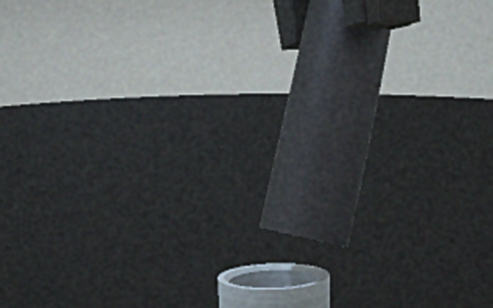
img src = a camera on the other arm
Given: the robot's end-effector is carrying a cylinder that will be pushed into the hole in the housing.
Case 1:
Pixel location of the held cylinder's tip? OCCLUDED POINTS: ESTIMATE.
[303, 237]
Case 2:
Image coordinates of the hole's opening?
[273, 275]
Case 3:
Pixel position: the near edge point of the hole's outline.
[272, 286]
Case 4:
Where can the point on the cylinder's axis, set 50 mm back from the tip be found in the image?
[345, 38]
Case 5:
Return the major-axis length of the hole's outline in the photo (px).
90 px
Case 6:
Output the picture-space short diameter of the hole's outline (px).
21 px
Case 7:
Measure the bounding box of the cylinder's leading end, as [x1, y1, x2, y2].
[259, 227, 347, 247]
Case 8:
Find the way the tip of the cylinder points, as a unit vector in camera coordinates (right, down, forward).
[-0.22, 0.98, 0.00]
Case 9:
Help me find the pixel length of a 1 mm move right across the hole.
4.2
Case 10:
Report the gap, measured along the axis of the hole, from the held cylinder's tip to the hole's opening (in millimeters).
9.0 mm
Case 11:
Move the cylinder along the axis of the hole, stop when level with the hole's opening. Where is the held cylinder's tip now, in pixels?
[304, 274]
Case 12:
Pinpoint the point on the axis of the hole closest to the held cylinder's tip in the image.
[272, 238]
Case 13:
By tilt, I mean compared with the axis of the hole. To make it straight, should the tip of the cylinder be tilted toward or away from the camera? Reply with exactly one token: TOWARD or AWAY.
AWAY
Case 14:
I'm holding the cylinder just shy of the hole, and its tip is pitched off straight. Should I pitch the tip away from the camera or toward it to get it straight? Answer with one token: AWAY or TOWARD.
AWAY
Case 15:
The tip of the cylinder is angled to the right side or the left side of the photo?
It is angled to the left side.
